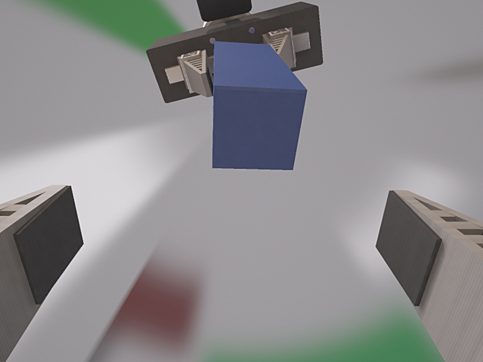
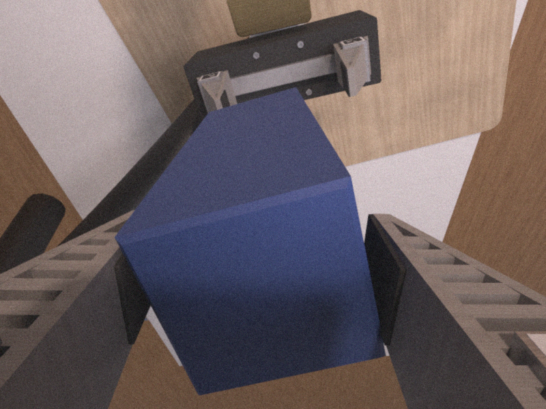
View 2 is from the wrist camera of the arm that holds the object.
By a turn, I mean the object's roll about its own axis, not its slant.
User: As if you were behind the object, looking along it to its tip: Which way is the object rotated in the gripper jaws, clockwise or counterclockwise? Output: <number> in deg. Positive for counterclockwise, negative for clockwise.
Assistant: +17
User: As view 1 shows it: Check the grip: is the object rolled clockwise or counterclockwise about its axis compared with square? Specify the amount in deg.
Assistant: 17° clockwise
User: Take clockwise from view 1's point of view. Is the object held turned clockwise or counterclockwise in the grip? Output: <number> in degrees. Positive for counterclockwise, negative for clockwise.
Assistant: -17
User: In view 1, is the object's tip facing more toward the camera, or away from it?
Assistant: toward
